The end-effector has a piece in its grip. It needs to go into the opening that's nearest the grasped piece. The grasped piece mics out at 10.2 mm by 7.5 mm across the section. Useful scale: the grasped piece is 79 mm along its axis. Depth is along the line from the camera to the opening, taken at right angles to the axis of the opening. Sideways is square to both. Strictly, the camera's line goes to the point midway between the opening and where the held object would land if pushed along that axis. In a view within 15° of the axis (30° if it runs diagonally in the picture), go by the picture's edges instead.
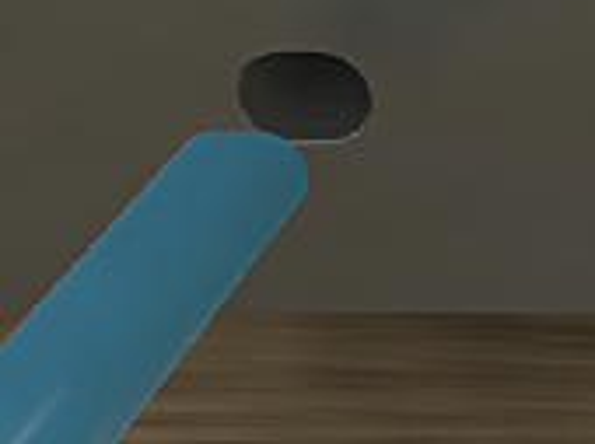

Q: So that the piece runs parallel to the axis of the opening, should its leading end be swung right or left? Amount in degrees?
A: 0°
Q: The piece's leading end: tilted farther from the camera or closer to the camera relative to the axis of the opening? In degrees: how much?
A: 0°
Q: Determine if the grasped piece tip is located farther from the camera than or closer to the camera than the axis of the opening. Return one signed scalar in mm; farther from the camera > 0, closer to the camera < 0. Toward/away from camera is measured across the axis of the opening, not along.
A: -0.1
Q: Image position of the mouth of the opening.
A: (303, 98)
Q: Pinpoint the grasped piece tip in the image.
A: (242, 173)
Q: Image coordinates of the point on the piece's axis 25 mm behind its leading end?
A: (46, 406)
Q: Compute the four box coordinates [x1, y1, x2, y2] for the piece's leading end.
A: [176, 130, 307, 214]
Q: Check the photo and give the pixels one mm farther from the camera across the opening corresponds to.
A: 10.4
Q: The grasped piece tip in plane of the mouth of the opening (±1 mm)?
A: No
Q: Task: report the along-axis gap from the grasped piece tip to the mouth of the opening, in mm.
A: 10.5 mm
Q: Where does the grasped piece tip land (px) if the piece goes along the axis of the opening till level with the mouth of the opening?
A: (304, 98)
